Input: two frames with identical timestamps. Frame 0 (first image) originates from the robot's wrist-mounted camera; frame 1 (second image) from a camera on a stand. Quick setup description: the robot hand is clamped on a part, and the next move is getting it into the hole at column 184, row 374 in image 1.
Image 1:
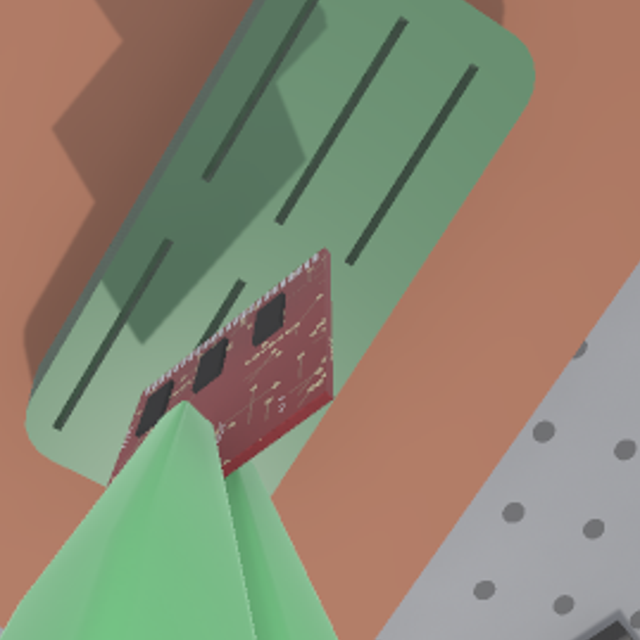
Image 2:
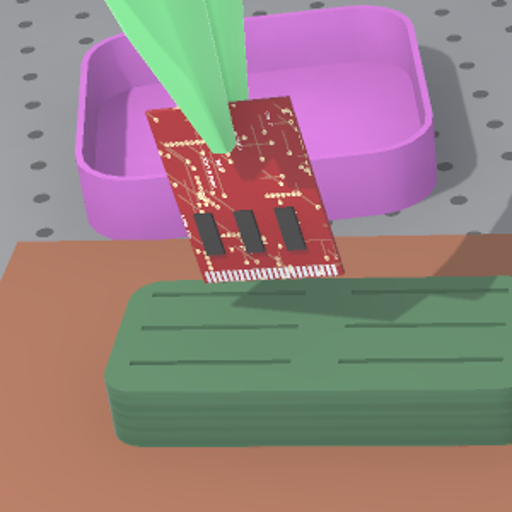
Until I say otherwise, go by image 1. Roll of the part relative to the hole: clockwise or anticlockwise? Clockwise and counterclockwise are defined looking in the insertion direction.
Clockwise

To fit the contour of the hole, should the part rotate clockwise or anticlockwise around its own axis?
Anticlockwise

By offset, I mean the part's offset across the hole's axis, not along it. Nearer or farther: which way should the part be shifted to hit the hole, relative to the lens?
Farther

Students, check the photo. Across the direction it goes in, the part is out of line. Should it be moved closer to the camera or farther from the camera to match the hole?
Farther

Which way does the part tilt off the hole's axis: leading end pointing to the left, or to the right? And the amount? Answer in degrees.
Right, 13 deg

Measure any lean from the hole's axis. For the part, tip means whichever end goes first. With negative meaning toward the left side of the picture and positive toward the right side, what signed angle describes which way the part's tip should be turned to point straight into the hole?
-13°

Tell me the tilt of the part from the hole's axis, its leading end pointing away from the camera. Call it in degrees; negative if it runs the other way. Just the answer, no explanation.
-3

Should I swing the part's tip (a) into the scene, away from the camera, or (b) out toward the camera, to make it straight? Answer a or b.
a

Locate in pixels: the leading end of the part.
(232, 324)

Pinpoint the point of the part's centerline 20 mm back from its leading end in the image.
(222, 370)

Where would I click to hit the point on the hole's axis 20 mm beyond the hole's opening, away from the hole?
(191, 410)

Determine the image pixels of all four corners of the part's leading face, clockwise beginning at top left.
(144, 389), (322, 248), (328, 254), (150, 394)

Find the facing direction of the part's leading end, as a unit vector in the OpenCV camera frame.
[0.10, -0.36, 0.93]

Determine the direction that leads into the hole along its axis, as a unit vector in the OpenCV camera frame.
[-0.11, -0.26, 0.96]

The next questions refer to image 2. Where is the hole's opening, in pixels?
(219, 327)

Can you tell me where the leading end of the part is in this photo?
(273, 278)

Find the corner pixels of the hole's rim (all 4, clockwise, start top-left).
(142, 326), (298, 324), (297, 328), (140, 330)

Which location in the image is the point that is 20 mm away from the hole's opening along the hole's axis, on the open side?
(211, 273)

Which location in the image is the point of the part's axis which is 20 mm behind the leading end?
(254, 219)

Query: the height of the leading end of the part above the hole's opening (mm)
16.9 mm

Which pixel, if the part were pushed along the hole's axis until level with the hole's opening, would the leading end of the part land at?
(280, 324)

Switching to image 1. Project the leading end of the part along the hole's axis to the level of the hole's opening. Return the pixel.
(223, 300)

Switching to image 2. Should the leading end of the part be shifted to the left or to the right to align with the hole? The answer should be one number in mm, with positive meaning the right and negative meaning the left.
-18.4

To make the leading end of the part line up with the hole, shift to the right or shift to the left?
Left

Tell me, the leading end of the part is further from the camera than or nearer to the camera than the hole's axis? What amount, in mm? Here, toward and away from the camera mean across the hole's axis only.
Nearer, 3.1 mm

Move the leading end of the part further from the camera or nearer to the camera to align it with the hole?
Further
